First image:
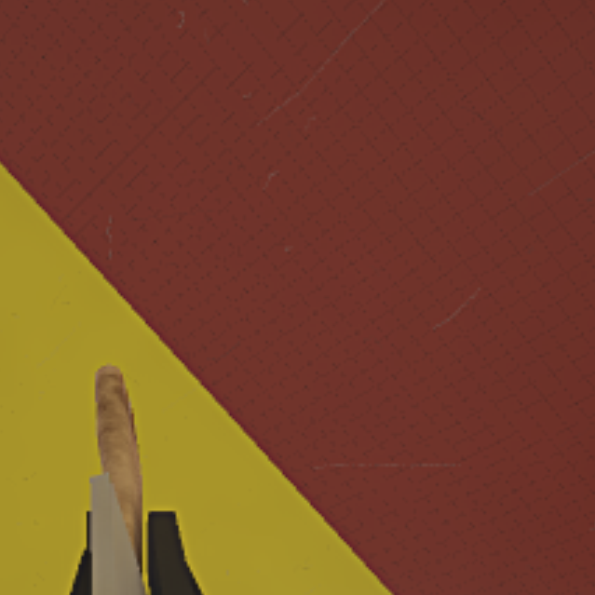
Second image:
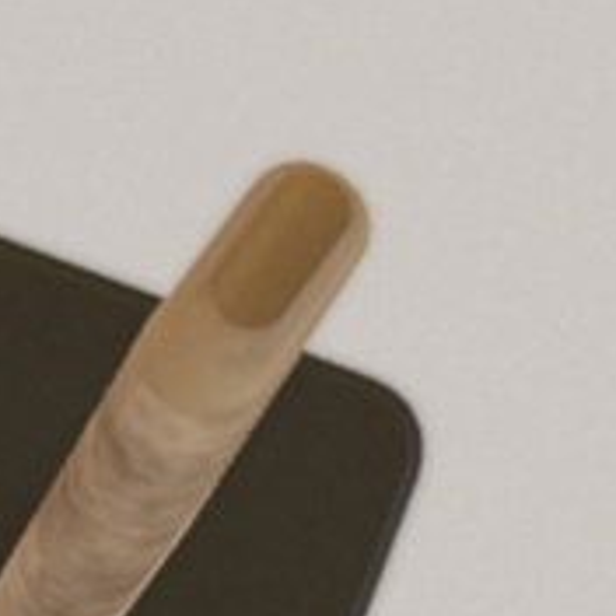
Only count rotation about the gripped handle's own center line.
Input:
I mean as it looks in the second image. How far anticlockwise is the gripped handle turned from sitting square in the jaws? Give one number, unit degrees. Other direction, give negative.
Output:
-17
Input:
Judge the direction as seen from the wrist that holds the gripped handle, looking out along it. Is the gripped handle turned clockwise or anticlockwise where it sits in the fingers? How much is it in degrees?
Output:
anticlockwise, 17 deg
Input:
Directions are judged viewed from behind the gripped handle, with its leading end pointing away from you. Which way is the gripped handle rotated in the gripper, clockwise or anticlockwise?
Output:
anticlockwise
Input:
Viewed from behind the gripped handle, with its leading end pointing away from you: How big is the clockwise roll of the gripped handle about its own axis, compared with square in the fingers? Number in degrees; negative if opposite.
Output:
-17
